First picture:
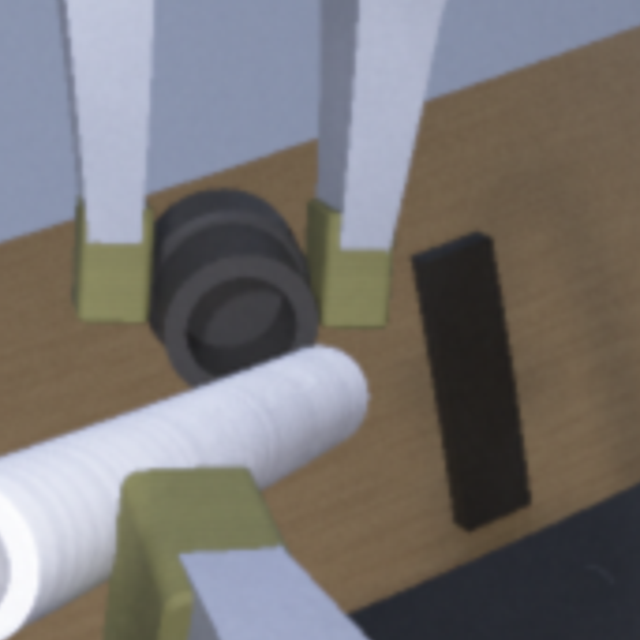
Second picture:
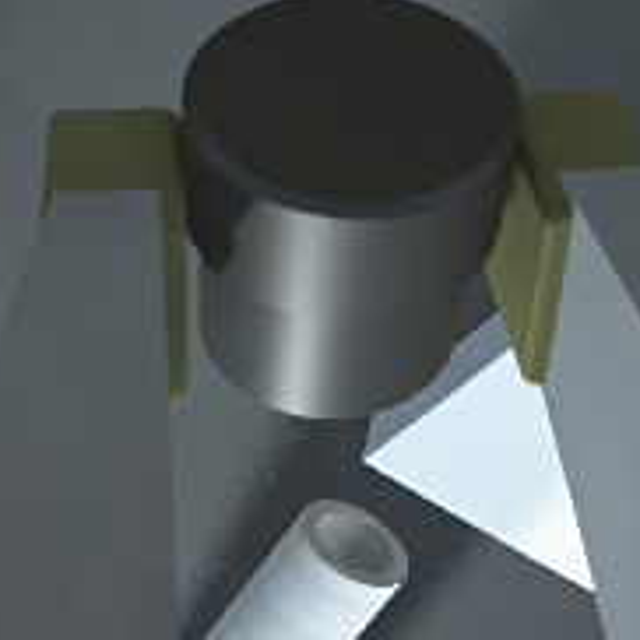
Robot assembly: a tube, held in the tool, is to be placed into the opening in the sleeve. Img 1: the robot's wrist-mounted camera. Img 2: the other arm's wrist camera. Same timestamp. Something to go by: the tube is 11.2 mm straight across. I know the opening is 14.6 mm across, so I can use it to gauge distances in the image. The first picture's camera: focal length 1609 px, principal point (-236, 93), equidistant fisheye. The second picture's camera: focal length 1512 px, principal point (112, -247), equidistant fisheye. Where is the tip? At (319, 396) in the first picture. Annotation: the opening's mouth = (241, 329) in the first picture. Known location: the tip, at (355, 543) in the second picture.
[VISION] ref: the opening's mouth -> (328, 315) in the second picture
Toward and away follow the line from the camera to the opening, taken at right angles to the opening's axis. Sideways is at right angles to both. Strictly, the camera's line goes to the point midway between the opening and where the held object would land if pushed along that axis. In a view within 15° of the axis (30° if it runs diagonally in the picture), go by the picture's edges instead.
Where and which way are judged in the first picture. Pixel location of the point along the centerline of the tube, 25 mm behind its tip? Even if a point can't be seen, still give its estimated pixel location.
(252, 429)

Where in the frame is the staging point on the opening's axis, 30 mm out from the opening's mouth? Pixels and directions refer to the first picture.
(279, 434)

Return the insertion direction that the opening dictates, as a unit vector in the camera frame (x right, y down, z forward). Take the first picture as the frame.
[0.13, -0.25, 0.96]

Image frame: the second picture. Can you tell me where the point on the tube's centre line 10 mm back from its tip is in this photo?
(299, 613)

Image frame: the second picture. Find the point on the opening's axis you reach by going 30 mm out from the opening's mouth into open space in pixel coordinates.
(302, 517)

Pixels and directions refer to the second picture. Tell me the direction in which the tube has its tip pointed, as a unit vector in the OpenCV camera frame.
[0.45, -0.87, -0.20]

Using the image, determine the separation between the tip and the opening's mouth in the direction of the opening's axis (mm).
28.6

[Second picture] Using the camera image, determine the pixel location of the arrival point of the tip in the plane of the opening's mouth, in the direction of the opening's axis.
(390, 351)

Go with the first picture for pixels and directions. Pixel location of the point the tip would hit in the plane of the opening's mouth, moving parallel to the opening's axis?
(277, 301)

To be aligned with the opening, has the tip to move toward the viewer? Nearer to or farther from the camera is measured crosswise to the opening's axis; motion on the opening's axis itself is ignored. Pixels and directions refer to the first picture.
No

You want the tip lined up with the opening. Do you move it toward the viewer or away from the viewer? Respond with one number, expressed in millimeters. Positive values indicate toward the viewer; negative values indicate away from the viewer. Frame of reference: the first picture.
-1.6

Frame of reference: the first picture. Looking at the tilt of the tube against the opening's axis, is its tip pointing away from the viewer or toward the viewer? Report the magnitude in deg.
27° away

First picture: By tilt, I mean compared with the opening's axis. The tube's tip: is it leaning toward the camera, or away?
away

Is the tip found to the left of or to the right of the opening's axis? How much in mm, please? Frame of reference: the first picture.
5.6 mm right

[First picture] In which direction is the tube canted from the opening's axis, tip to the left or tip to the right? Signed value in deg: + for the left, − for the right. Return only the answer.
-18

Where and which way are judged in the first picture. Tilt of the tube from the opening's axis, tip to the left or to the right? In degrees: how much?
18° right
